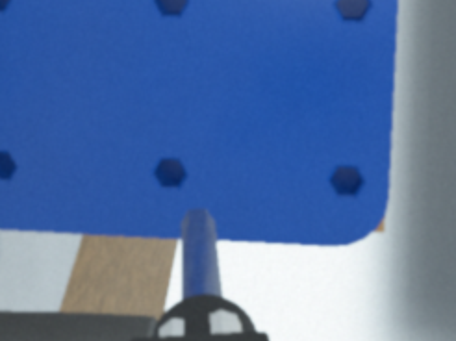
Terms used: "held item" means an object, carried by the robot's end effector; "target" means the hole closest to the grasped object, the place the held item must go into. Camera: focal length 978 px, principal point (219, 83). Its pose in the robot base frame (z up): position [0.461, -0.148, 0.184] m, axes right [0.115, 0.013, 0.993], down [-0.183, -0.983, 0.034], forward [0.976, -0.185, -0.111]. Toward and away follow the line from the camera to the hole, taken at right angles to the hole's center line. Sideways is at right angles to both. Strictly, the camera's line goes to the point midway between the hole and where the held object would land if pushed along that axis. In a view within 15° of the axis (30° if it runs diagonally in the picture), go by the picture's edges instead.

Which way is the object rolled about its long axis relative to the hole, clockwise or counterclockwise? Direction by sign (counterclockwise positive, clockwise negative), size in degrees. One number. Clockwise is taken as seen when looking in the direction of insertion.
3
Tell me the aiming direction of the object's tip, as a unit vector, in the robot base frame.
[0.99, 0.00, -0.16]
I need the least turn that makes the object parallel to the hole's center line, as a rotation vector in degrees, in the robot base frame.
[0, -9, 0]
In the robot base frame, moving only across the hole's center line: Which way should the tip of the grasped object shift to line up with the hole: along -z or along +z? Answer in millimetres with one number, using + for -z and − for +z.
11.2
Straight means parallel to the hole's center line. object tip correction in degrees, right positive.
8
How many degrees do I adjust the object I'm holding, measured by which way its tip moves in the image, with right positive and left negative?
8°
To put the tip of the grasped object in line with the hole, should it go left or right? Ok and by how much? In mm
Left, 10.1 mm
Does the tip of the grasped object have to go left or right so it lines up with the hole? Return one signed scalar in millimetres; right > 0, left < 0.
-10.1
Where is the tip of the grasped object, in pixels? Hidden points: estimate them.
(197, 222)
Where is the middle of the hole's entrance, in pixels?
(168, 174)
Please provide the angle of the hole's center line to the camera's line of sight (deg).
19°
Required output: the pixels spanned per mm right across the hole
4.4
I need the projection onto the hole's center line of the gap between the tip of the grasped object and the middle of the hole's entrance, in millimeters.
32.8 mm
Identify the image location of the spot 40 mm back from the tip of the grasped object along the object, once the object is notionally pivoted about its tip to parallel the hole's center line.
(162, 305)
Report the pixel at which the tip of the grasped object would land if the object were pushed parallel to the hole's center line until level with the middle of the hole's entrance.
(217, 176)
